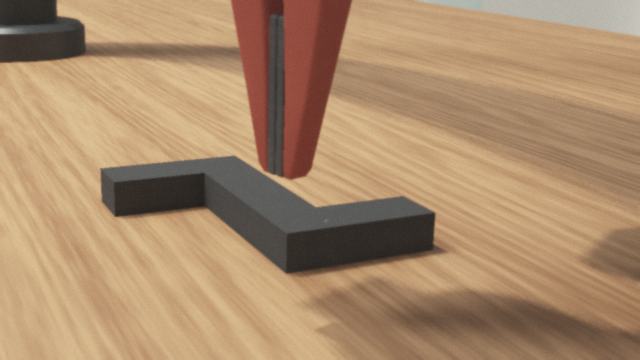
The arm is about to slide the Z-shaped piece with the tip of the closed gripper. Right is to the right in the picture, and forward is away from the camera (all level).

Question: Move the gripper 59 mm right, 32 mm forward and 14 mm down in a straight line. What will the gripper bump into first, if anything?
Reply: Nothing
